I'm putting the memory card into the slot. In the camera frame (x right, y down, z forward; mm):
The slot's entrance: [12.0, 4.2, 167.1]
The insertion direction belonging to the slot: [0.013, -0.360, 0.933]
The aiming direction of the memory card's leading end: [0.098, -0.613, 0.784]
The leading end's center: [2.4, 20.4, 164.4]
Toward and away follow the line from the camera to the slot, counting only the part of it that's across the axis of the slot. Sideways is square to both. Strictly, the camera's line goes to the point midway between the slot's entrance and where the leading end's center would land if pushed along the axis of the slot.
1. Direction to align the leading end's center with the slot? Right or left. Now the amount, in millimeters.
right, 10.5 mm
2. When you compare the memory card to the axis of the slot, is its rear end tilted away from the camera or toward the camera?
away
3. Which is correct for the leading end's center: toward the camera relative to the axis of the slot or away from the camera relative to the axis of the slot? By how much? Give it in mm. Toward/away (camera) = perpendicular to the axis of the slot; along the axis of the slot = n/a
away, 13.5 mm
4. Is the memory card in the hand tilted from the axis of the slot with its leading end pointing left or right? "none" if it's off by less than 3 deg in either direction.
right
